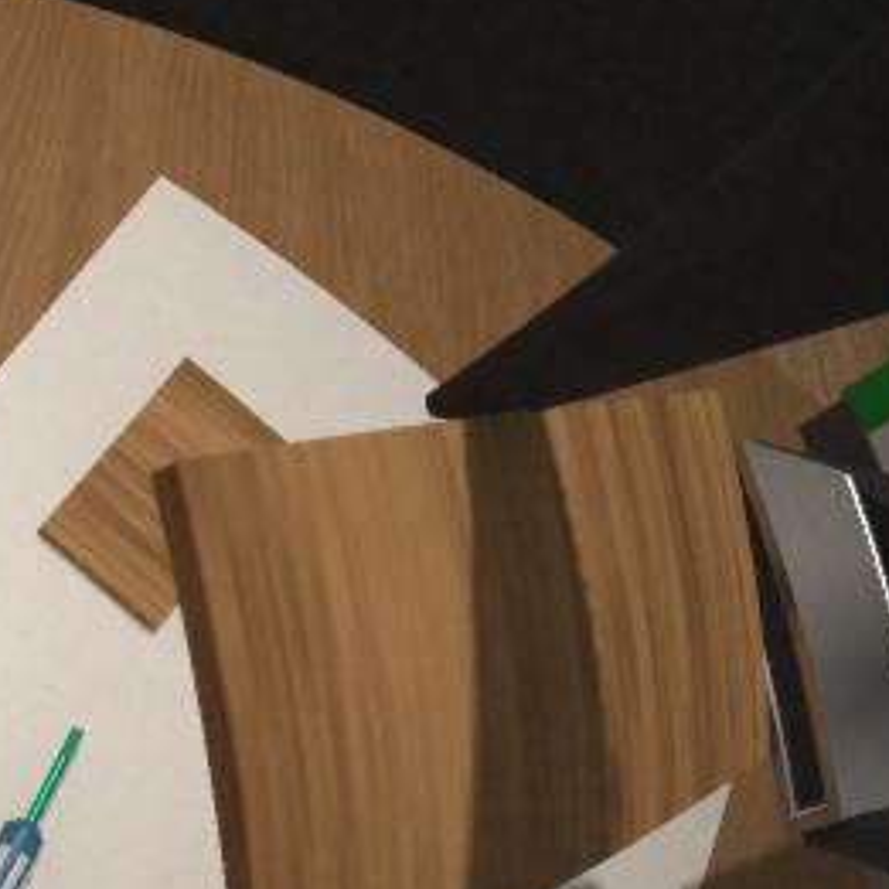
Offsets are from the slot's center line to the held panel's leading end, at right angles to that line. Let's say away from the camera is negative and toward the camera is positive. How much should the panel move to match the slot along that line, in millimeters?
+2.1 mm
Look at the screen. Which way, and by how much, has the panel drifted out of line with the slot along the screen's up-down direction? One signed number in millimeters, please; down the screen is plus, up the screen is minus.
-7.5 mm
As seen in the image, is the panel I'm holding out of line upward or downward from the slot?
upward
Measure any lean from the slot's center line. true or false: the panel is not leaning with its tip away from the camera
false
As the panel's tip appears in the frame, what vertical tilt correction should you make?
Tip tilted down
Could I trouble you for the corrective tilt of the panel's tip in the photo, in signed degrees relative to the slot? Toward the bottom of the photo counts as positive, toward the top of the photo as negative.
+12.1°
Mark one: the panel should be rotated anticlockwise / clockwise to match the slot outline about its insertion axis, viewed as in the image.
anticlockwise
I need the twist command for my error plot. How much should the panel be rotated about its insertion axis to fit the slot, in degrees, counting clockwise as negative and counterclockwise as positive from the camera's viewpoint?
19.2°
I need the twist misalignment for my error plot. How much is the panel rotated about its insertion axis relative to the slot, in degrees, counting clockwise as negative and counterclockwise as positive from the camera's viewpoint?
-19.2°
